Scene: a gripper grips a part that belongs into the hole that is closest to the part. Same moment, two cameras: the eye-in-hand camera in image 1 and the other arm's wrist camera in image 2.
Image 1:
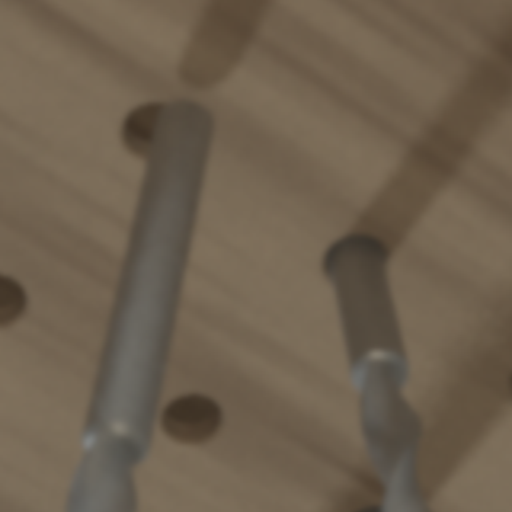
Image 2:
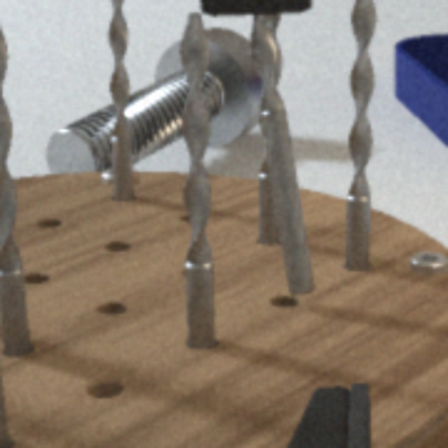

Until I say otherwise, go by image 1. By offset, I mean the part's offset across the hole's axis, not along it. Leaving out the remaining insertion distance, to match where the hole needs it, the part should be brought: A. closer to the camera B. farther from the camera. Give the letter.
B
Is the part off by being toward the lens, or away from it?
Toward the lens, 2.7 mm.
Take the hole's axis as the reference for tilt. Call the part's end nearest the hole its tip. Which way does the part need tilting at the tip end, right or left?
Left
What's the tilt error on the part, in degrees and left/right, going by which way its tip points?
12° right
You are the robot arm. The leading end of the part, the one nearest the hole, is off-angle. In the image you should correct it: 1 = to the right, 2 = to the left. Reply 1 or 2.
2
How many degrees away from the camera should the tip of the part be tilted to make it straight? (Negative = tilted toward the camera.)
9°
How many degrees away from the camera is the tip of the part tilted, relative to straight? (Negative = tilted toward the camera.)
-9°
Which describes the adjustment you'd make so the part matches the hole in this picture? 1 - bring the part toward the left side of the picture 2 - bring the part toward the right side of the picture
1
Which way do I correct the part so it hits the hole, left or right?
left
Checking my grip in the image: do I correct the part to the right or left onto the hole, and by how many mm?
Left, 2.5 mm
